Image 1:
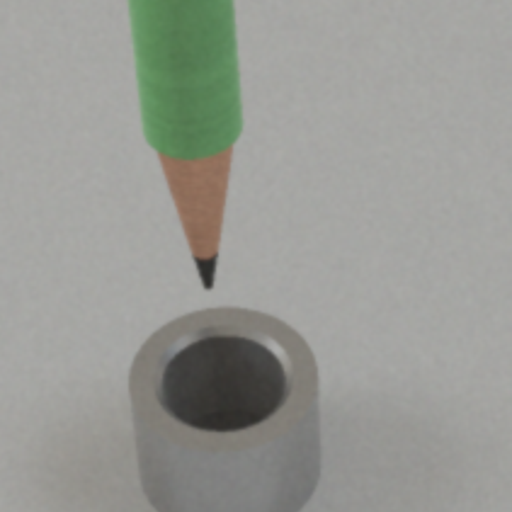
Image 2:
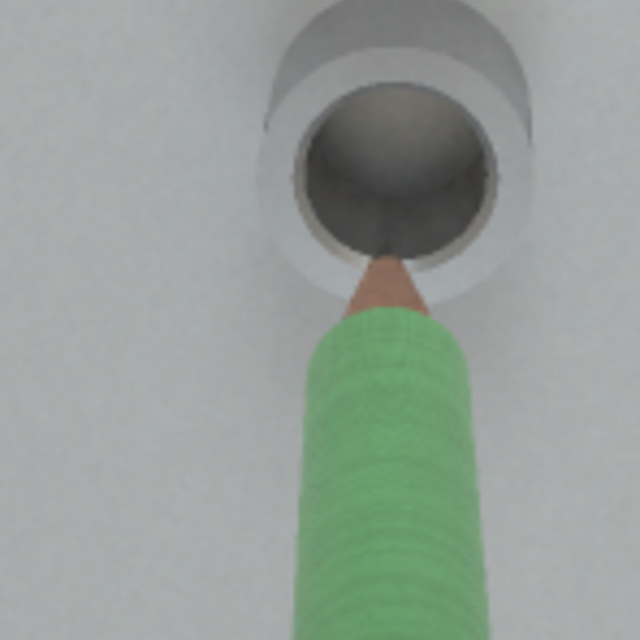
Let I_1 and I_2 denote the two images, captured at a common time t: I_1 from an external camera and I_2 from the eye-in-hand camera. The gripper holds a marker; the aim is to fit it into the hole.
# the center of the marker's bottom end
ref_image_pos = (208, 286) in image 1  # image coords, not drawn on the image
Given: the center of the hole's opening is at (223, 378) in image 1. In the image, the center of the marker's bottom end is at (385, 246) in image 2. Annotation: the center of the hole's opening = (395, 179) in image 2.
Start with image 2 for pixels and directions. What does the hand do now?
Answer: It's lined up and straight, so slide it straight in.
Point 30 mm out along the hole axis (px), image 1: (213, 257)
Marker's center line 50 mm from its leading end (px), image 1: (185, 52)
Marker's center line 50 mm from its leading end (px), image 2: (388, 450)
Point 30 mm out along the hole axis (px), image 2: (388, 280)
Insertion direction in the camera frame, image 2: [-0.04, -0.27, 0.96]
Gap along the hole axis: 23.5 mm
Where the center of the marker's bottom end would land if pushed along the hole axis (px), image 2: (391, 169)
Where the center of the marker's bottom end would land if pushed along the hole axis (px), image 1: (216, 380)
